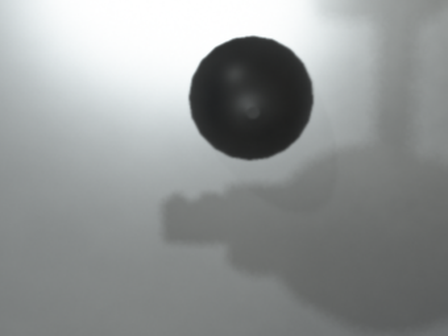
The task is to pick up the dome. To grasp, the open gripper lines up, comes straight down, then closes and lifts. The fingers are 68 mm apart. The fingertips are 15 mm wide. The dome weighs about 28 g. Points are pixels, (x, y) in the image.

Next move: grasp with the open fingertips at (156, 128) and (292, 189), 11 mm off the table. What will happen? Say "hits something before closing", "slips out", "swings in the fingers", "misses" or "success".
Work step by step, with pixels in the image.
Way in: clear.
The fingers overlap it by 8 mm from their tips.
They meet a corner or a slope.
That's too steep for friction to hold.
Answer: slips out
